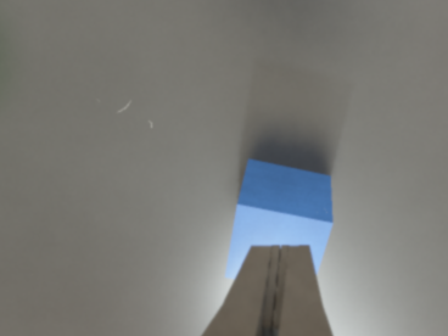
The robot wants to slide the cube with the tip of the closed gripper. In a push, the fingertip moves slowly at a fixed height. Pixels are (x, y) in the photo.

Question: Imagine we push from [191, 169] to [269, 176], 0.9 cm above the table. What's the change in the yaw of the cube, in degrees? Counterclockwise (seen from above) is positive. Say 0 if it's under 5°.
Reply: -33
